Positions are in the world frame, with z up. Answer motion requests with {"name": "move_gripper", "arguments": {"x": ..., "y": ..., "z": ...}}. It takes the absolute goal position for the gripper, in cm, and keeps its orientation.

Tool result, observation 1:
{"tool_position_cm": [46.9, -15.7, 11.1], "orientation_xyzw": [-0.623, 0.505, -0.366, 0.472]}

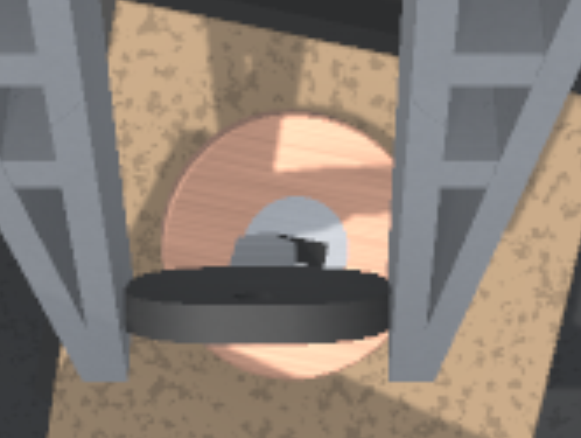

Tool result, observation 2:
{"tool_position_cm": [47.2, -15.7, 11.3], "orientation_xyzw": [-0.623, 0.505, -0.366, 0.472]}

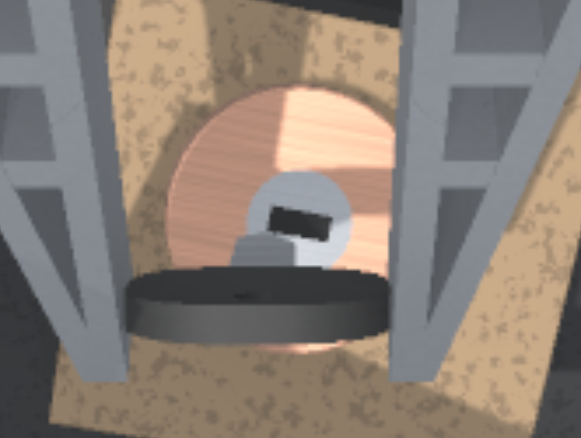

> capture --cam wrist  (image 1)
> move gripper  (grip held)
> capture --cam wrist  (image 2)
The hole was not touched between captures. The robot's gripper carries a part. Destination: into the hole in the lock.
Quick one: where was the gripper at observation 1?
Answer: [46.9, -15.7, 11.1]
